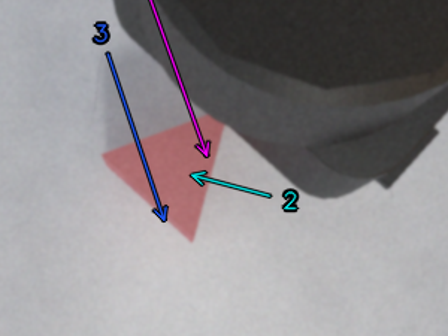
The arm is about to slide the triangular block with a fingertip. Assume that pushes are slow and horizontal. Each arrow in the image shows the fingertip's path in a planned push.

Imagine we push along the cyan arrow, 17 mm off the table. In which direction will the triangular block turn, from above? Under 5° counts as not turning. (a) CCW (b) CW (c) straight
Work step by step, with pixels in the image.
The push goes from (269, 196) to (192, 175).
In the image, it goes mostly left.
The center of mass is at (174, 171).
The push's line passes through the center of mass.
Pushing left, through the center of mass, slides it with almost no turn.
Answer: c
